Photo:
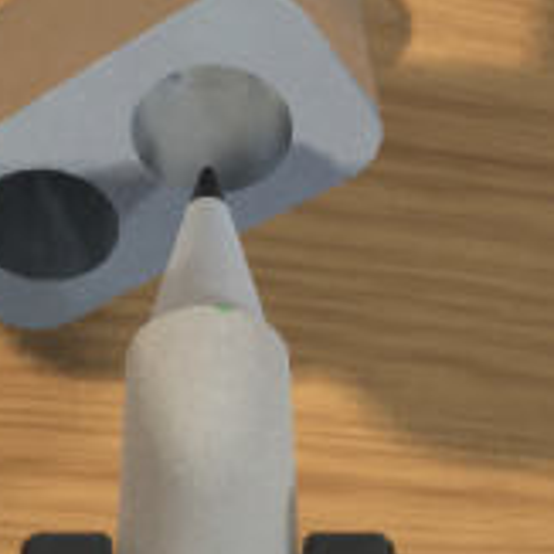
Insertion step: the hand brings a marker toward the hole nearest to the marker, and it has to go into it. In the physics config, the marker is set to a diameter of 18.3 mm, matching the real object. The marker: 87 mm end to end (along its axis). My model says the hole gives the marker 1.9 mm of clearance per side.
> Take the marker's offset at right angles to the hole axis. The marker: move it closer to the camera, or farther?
Closer

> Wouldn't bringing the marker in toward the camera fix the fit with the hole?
Yes

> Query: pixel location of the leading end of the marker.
(207, 171)

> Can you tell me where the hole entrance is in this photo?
(211, 132)

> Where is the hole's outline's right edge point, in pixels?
(292, 132)

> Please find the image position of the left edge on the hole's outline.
(130, 132)

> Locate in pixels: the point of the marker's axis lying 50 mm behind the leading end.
(207, 471)

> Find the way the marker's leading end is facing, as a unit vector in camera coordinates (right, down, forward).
[0.00, -0.82, 0.58]

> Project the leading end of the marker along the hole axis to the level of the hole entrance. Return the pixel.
(207, 140)

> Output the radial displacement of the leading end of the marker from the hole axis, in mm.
2 mm
